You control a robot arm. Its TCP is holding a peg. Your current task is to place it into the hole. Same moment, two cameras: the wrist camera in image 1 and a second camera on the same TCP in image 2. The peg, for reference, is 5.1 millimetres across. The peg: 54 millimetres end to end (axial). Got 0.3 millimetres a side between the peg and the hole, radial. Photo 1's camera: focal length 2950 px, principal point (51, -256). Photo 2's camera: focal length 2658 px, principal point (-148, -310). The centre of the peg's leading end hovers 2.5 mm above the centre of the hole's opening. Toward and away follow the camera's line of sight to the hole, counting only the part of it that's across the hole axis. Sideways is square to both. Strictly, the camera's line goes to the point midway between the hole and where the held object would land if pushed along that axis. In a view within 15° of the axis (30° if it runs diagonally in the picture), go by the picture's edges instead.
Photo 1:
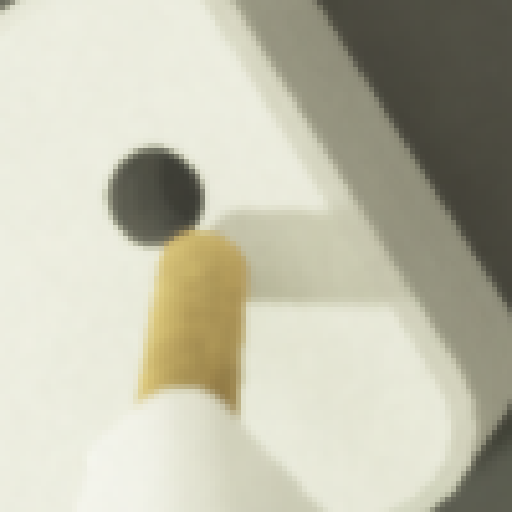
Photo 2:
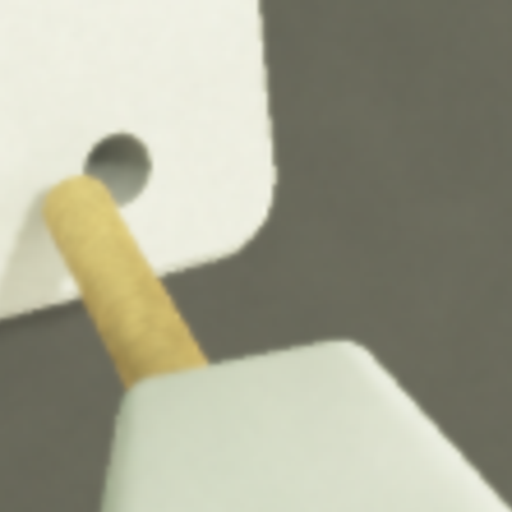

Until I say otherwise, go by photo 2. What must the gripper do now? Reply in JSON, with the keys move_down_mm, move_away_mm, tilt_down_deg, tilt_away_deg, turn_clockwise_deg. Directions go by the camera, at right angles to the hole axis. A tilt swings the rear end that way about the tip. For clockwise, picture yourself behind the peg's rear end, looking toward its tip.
{"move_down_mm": -3.8, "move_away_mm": 3.1, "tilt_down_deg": -12, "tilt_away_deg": 11, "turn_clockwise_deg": 0}

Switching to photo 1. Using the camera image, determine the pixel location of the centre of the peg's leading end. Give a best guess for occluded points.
(202, 270)

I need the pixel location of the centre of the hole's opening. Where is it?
(155, 197)

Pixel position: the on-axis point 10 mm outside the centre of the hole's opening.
(112, 216)

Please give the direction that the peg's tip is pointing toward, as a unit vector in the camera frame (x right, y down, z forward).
[0.09, -0.16, 0.98]

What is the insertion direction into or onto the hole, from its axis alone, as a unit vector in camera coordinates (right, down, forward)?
[0.26, 0.05, 0.96]

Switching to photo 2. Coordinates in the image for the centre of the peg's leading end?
(75, 205)

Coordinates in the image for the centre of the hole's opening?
(117, 170)

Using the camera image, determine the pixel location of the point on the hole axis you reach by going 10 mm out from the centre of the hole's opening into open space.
(183, 209)

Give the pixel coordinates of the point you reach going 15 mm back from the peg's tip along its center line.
(120, 289)

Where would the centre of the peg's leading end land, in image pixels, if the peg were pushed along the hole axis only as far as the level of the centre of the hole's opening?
(59, 195)

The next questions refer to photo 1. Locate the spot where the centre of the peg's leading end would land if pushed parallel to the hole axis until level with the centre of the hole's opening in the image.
(212, 265)
